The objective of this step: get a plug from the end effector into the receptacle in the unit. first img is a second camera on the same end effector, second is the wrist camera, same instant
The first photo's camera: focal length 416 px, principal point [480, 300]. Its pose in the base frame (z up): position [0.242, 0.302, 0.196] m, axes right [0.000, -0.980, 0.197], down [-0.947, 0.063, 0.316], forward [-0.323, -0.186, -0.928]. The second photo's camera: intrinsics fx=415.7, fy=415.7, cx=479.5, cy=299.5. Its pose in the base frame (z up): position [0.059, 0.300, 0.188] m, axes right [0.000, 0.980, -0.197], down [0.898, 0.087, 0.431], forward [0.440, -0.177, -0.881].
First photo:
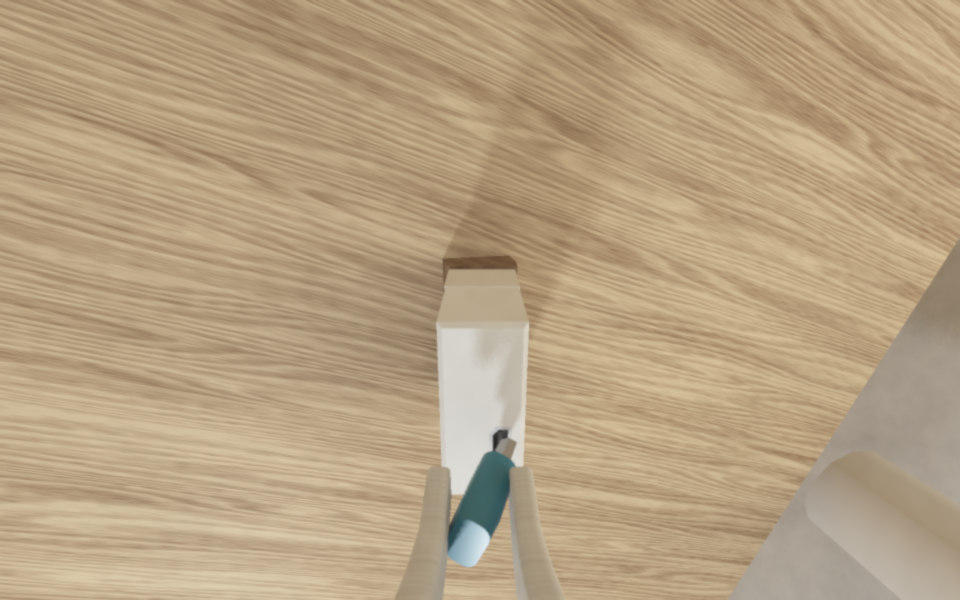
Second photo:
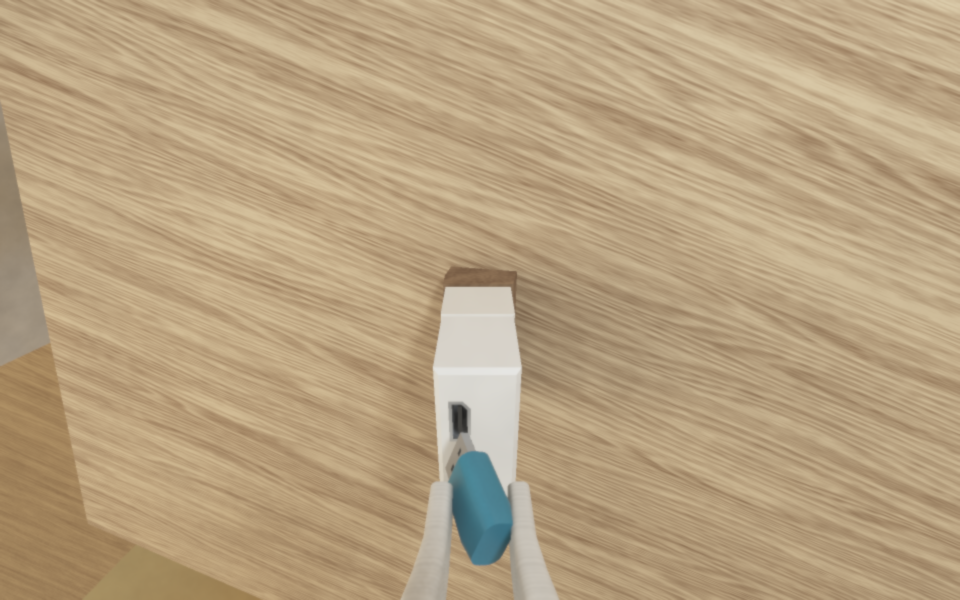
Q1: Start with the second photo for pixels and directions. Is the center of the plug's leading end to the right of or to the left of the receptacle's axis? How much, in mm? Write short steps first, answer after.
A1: Tip at [459, 450], receptacle at [459, 421]
Gap along the axis ≈ 8.0 mm
Pushed straight in, it lands at [460, 431]
Its miss has a component of 0.8 px right
Scale that way ≈ 3.07 px/mm
Offset = 0.8 / 3.07 = 0.3 mm
So: Right, 0.3 mm
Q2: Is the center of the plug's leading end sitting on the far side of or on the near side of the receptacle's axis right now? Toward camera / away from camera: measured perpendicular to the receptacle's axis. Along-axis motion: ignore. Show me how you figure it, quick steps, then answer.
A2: The second photo: tip at [459, 450], receptacle at [459, 421]
The first photo: tip at [501, 454], receptacle at [500, 448]
Let g be the gap along the axis, d the offset away from the second photo's camera, and s the offset to the right in the second photo
s ≈ 0.3 mm
In the second photo it looks 8.5 mm out along the axis: 0.68 g + 0.74 d = 8.5
In the first photo it looks 1.7 mm out along the axis: 0.62 g - 0.77 d - 0.11 s = 1.7
Solving: g = 8.0 mm, d = 4.2 mm
So: Far side
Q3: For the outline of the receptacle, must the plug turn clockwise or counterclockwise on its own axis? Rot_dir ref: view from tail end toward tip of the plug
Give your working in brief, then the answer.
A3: Across its tip, its midline runs from [452, 449] to [465, 450]
Matched to the receptacle, that would run from [452, 452] to [466, 448]
So it's rolled about 22° clockwise
So: Counterclockwise
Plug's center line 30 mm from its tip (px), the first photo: [468, 536]
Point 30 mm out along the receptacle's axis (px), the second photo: [454, 503]
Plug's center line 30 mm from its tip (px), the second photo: [490, 537]
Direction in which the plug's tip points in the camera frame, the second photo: [-0.30, -0.41, 0.86]
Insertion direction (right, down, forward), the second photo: [0.00, -0.44, 0.90]
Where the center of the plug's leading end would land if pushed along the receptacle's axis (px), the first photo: [500, 437]
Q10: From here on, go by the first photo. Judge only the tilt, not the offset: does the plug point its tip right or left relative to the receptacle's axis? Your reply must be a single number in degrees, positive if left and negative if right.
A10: -18
